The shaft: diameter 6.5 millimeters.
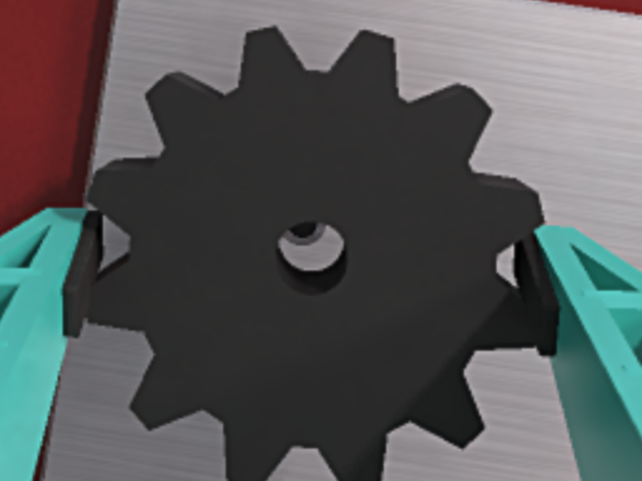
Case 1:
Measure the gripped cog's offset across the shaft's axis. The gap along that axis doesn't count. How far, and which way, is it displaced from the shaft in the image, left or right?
0.9 mm right
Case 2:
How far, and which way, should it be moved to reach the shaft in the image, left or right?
0.9 mm left
